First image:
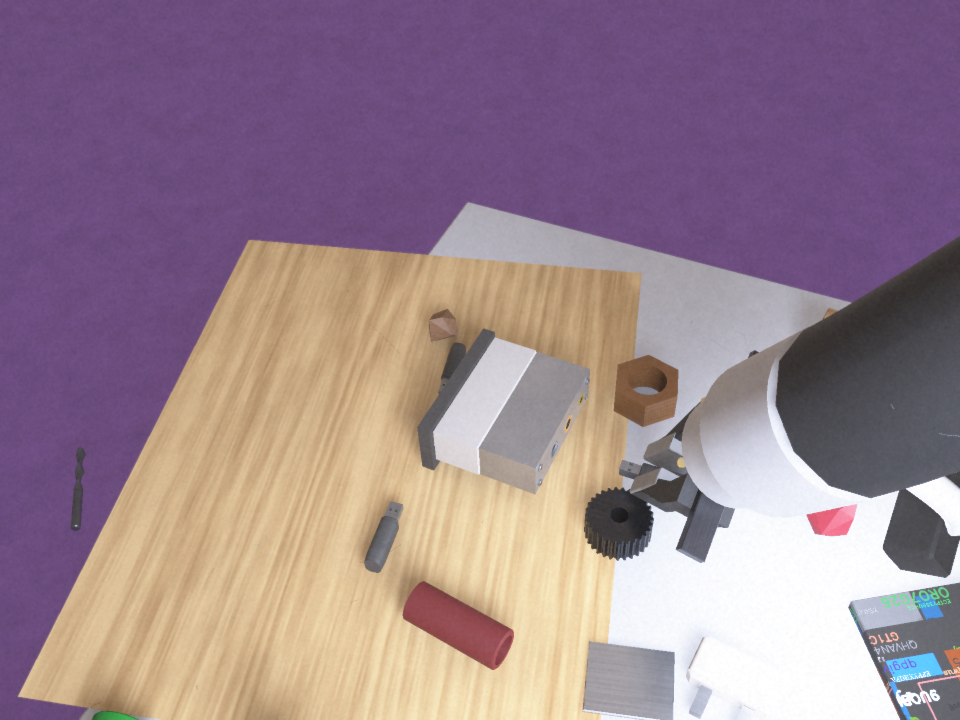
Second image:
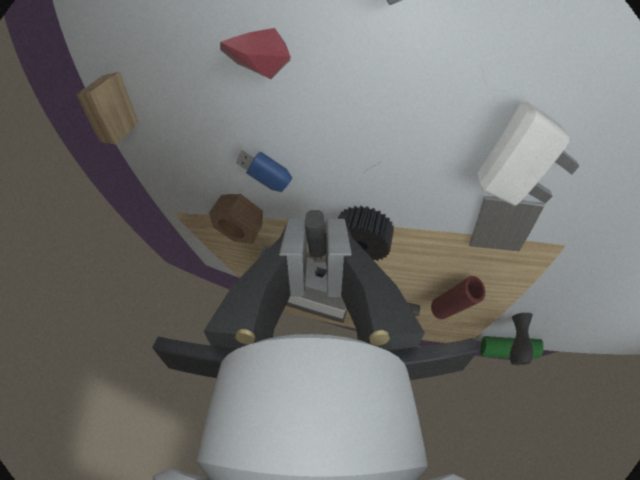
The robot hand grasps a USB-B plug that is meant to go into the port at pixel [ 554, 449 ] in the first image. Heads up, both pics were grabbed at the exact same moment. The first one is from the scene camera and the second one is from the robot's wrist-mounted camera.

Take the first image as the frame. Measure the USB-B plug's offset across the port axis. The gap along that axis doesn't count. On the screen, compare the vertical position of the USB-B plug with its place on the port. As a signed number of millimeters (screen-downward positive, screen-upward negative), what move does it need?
+3 mm

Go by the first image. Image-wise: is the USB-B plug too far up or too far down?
Too far up

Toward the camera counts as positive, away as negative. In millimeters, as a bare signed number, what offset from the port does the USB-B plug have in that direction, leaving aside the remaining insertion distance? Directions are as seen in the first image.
8

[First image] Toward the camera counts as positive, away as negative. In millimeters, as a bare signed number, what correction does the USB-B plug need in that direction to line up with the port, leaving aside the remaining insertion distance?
-8
